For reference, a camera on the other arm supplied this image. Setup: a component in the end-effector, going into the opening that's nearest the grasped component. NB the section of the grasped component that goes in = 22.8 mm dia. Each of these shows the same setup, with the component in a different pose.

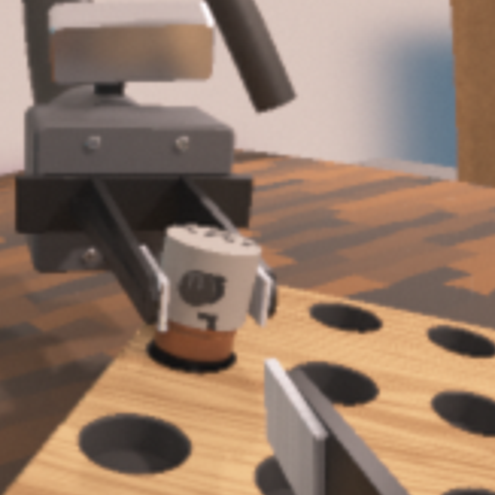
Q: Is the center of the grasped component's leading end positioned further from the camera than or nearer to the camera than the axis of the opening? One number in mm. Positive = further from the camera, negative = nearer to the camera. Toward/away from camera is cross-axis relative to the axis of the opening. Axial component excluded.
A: 2.0
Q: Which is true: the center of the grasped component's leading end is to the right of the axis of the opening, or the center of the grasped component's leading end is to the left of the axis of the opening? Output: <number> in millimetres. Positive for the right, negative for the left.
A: 0.1
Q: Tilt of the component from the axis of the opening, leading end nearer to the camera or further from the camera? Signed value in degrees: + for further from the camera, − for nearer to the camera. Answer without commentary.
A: -4
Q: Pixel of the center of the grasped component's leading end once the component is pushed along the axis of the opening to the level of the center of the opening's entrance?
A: [191, 349]

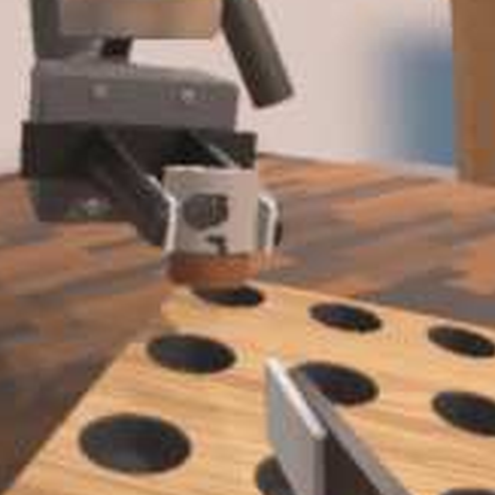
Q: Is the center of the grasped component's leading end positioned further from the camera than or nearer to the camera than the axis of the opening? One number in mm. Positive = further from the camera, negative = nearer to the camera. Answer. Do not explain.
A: 7.0
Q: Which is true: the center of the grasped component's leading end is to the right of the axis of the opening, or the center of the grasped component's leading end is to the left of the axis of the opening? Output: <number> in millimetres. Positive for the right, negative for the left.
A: 2.1
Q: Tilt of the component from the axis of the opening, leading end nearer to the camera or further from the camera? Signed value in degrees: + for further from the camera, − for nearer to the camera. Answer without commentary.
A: -10
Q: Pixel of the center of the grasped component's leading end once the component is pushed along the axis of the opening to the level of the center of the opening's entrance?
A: [199, 343]

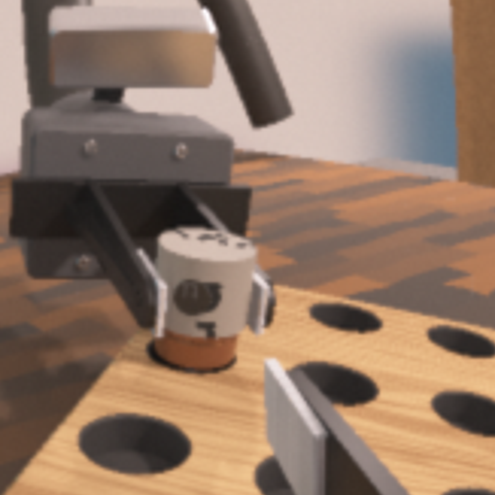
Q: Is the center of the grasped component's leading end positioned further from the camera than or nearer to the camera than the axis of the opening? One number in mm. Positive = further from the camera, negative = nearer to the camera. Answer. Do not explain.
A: -1.8
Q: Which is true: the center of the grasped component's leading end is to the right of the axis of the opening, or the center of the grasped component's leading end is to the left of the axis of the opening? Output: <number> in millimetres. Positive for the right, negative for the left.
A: 1.0
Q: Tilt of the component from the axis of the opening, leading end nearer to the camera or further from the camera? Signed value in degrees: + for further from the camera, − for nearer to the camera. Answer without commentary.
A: 0
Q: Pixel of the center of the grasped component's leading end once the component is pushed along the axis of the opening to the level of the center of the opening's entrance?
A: [194, 355]
